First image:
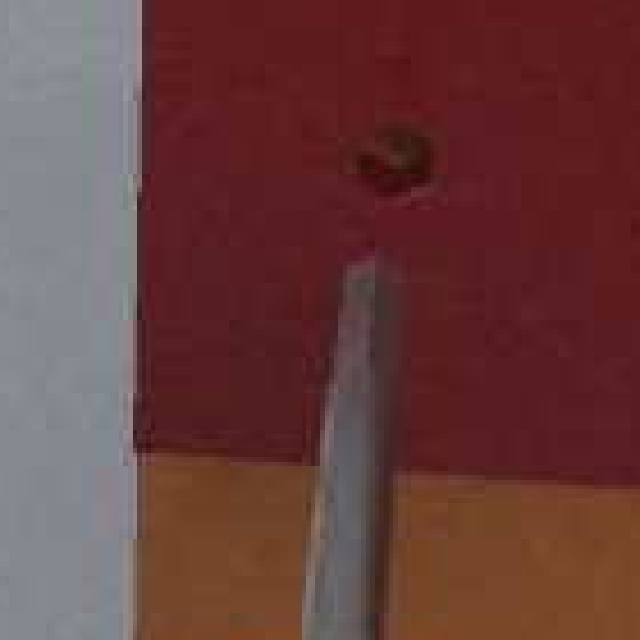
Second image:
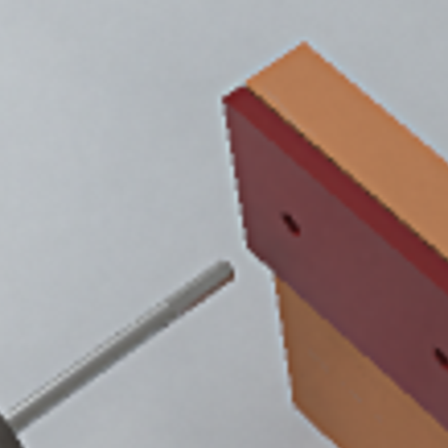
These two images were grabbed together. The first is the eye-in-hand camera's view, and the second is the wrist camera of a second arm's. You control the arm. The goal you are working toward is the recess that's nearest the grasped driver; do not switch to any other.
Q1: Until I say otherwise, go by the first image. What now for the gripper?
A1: It's lined up and straight, so slide it straight in.
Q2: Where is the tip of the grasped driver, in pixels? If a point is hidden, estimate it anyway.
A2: [375, 282]
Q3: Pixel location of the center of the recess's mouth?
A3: [395, 164]
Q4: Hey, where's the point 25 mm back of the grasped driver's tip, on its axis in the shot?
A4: [345, 604]
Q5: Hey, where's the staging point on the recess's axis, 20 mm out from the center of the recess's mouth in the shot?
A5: [376, 384]
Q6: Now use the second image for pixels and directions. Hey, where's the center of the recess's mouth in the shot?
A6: [290, 224]
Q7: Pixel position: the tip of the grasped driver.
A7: [229, 268]
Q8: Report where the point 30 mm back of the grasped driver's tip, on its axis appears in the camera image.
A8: [47, 397]
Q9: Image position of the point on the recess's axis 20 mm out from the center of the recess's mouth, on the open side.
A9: [175, 307]
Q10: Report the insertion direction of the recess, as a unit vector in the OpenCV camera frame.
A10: [0.71, -0.56, 0.44]
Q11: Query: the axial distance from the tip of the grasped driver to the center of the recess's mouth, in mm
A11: 10.5 mm
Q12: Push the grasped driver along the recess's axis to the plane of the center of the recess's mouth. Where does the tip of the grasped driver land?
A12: [289, 225]
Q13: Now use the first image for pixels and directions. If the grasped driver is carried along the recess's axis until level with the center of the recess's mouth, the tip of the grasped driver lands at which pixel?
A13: [385, 173]
